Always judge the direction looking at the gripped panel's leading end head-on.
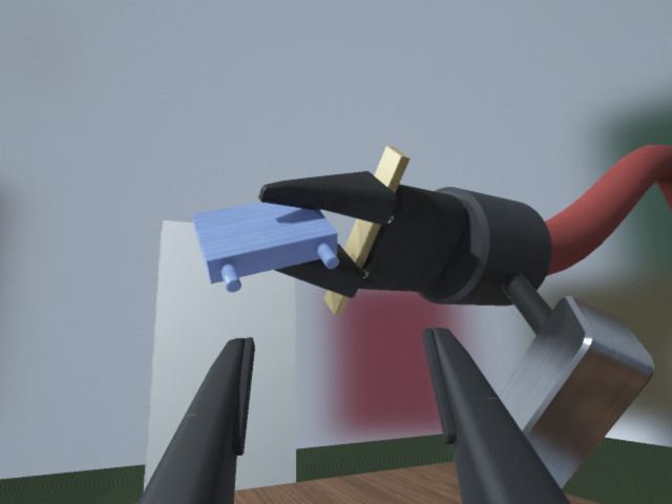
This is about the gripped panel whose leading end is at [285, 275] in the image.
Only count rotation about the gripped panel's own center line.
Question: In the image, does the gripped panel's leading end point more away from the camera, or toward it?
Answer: toward
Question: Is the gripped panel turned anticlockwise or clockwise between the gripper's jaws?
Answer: anticlockwise
